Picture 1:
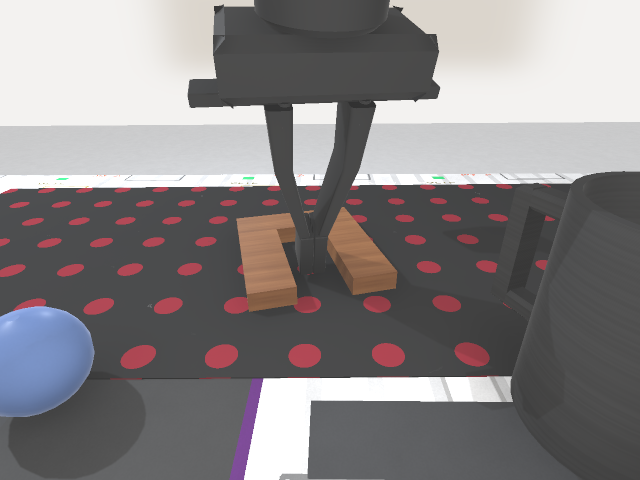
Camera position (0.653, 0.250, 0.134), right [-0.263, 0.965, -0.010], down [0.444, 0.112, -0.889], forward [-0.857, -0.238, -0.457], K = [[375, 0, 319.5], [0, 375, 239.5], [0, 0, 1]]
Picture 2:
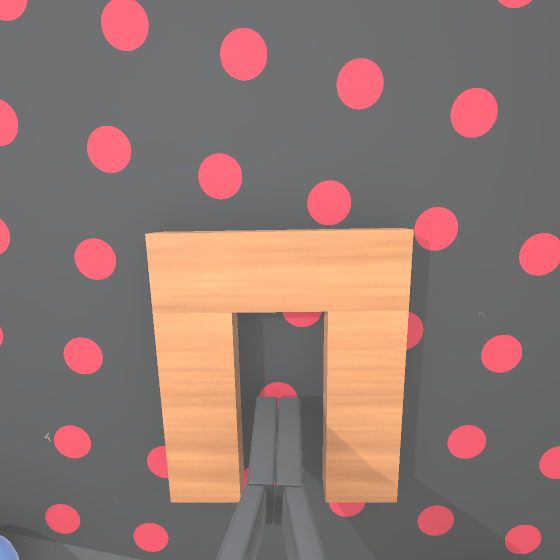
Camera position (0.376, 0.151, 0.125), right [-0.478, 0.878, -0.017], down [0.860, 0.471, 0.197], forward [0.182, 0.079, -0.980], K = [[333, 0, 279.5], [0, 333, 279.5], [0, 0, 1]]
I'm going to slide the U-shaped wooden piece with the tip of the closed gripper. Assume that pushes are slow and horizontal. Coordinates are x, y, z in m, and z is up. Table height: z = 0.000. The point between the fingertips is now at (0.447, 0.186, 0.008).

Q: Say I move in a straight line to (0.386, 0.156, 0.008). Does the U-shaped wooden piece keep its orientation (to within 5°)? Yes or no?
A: Yes

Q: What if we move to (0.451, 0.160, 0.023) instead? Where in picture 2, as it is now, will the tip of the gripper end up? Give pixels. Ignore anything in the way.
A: (204, 421)

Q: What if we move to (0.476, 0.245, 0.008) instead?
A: (366, 534)
